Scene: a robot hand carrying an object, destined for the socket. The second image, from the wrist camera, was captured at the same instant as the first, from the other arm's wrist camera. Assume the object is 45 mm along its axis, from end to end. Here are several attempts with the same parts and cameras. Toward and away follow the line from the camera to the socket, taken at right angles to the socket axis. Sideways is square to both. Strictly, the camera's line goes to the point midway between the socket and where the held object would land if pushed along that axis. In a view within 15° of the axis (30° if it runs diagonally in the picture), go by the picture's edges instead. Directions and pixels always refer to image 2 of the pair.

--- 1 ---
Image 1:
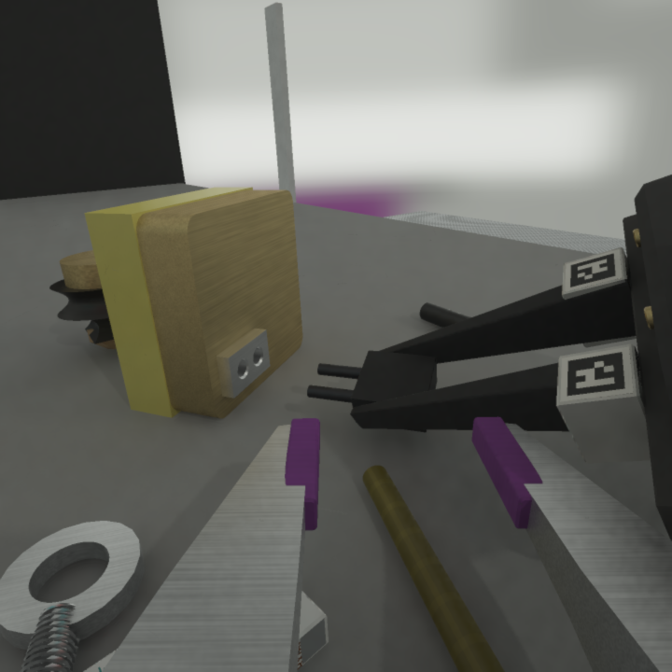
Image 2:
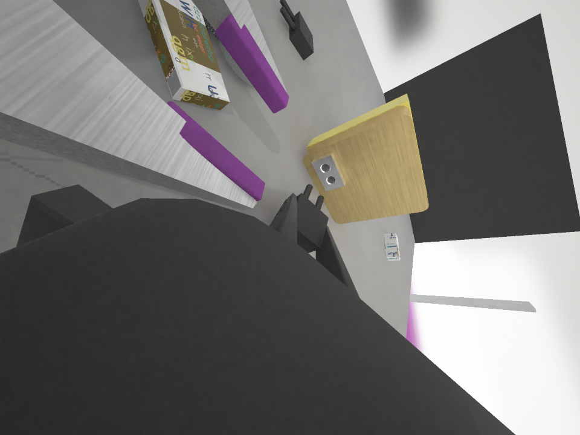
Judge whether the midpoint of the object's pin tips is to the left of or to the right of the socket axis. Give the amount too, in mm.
4 mm left
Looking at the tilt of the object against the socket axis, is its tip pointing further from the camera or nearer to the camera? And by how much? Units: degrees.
1 degree nearer
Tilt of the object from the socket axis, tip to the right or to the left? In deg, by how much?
2 degrees left
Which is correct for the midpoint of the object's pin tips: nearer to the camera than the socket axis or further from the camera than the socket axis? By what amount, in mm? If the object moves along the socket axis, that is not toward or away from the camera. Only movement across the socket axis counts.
1 mm nearer
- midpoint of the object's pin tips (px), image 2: (315, 192)
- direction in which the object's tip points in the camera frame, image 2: [0.32, -0.69, 0.65]
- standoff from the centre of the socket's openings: 30 mm

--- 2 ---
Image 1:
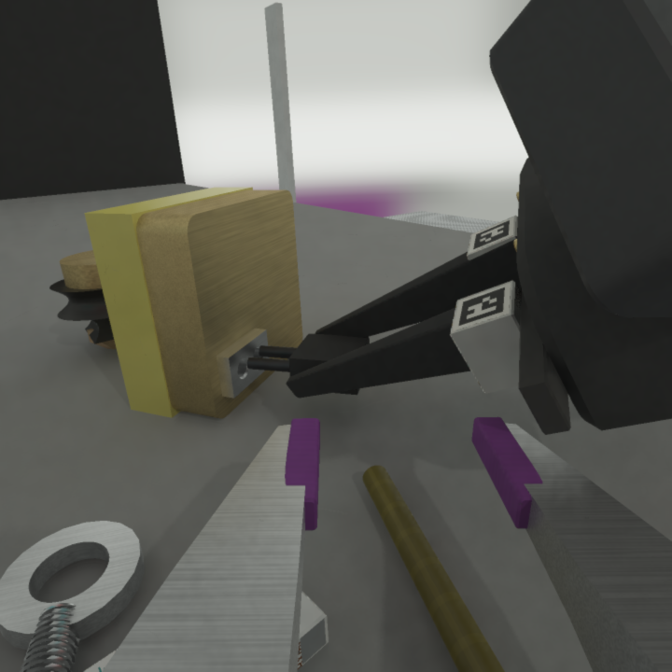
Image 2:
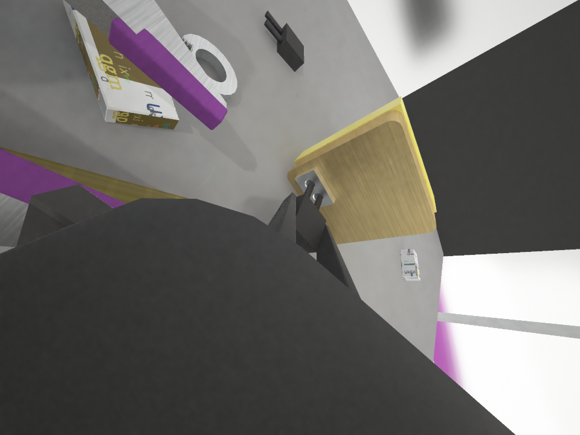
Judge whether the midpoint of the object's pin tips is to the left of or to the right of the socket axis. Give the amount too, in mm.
1 mm right
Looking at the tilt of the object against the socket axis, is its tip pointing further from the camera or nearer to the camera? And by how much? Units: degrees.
4 degrees nearer
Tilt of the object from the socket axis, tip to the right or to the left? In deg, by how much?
6 degrees left
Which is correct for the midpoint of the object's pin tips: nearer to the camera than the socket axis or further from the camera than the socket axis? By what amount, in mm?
3 mm nearer
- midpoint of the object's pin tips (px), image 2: (316, 191)
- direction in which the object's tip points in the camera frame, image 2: [0.34, -0.72, 0.60]
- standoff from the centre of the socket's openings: 3 mm

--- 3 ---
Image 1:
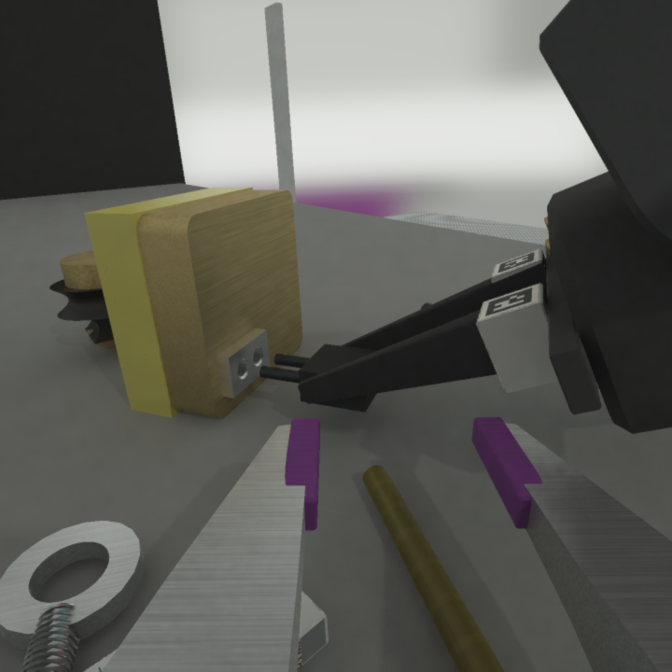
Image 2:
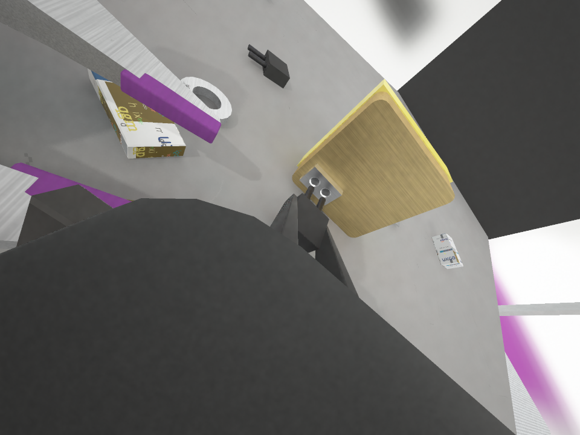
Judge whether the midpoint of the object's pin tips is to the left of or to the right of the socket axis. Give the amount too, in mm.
0 mm
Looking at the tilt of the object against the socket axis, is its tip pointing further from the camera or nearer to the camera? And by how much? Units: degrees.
0 degrees
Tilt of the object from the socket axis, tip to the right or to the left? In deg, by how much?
0 degrees
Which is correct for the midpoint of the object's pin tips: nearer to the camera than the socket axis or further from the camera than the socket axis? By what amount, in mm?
0 mm
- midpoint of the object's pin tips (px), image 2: (317, 194)
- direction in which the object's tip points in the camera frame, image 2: [0.36, -0.65, 0.67]
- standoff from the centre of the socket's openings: 9 mm

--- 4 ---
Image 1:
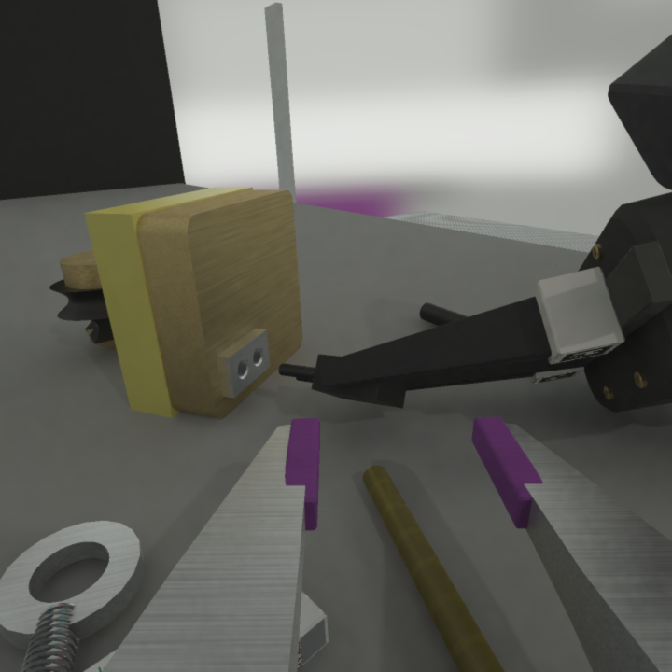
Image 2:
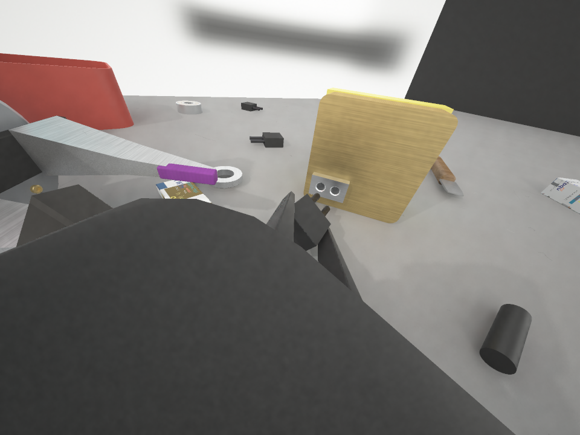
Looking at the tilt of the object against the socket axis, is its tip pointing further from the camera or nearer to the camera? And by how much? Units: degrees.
4 degrees further
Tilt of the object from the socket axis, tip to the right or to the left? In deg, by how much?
9 degrees right
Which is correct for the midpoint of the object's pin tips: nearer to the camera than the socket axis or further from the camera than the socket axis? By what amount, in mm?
2 mm further
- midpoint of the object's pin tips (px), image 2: (322, 202)
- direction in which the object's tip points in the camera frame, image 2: [0.47, -0.44, 0.76]
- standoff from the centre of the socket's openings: 18 mm
